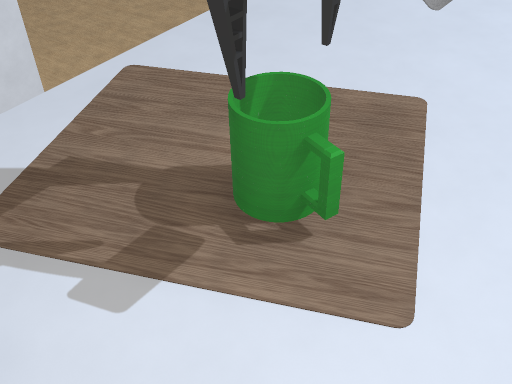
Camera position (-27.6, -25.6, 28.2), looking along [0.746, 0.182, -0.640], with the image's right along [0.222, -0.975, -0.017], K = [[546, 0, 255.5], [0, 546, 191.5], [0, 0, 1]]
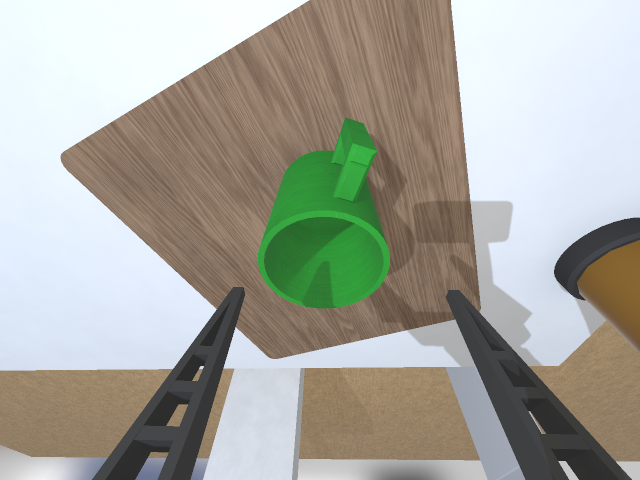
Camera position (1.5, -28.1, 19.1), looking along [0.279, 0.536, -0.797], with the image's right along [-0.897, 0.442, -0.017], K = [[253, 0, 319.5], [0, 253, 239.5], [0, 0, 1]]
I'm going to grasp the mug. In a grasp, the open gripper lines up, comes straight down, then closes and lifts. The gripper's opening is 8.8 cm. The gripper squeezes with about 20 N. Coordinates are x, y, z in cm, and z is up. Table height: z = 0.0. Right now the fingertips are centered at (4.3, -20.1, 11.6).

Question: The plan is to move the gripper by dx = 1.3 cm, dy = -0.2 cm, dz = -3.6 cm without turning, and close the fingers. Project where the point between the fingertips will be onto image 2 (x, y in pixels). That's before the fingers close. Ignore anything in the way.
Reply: (318, 247)

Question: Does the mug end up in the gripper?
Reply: Yes.

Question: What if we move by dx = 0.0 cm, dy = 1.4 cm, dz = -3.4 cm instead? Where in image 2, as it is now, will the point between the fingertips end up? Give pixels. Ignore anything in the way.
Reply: (350, 260)

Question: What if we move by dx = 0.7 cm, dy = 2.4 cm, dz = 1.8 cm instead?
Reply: (353, 361)

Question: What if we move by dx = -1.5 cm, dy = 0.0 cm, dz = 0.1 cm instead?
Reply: (380, 283)

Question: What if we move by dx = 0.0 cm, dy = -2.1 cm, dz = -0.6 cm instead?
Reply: (324, 248)
